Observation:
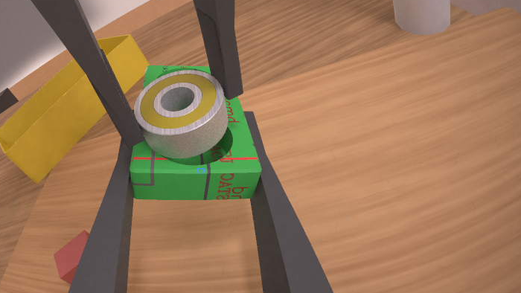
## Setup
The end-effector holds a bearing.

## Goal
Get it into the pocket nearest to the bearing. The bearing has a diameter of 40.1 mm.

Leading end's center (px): (185, 123)
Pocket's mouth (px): (191, 135)
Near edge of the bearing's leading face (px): (185, 158)
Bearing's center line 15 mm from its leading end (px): (178, 100)
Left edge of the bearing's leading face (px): (145, 127)
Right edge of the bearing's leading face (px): (227, 118)
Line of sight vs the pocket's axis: 50.2 degrees
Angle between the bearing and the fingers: 0.0 degrees
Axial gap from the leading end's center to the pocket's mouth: 7.4 mm
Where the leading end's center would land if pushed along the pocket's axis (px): (184, 135)
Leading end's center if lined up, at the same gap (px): (192, 123)
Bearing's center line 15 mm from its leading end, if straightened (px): (186, 96)
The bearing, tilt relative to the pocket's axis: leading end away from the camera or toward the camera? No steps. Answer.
Away
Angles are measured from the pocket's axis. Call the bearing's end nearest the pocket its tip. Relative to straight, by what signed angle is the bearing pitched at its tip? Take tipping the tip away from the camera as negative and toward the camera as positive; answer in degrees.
-10.7°
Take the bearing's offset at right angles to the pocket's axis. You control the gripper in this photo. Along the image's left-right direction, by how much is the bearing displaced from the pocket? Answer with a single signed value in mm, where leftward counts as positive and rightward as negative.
+3.3 mm
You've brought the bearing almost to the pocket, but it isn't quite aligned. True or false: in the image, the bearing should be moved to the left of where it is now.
False
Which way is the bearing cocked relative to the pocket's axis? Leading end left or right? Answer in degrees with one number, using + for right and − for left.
14.6
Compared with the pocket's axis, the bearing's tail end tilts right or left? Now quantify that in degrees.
Left, 14.6 degrees
